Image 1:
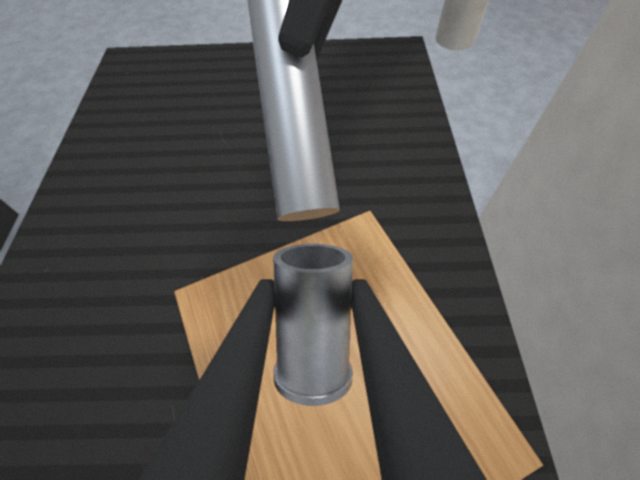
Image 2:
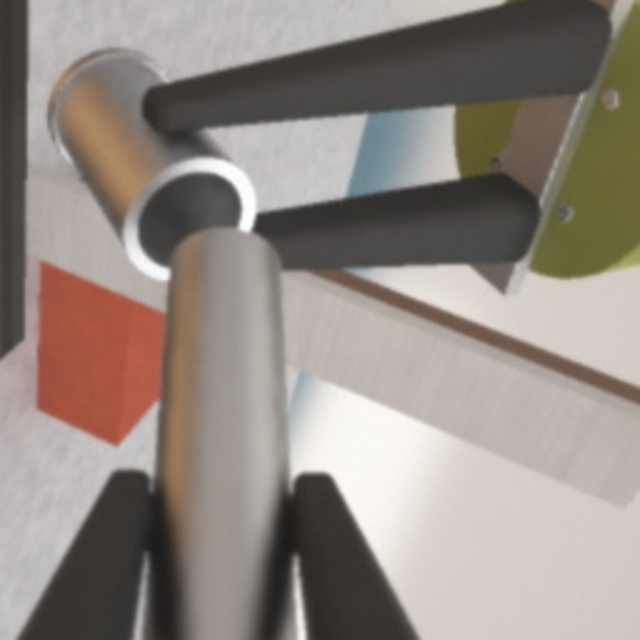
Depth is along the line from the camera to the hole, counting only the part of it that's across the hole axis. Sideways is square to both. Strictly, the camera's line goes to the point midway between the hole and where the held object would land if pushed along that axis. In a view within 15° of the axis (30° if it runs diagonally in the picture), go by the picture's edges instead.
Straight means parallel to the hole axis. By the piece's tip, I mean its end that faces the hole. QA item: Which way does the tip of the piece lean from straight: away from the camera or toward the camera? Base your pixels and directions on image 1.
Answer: The tip leans 23° toward the camera.
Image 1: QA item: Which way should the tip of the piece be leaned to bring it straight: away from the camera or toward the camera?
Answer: The tip should be leaned 23° away from the camera.
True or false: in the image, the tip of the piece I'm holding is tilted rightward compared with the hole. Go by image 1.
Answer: True
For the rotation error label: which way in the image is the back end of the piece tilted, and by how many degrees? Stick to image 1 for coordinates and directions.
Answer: Left, 8°
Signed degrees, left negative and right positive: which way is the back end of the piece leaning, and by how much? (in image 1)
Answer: -8°
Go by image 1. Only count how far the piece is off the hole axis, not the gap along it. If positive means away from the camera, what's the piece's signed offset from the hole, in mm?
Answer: -1.0 mm
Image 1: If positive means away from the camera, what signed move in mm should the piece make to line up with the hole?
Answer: +1.0 mm
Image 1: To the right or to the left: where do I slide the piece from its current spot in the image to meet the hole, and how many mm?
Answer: To the right, 1.6 mm
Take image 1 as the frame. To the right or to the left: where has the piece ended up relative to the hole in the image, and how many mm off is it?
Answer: To the left, 1.6 mm
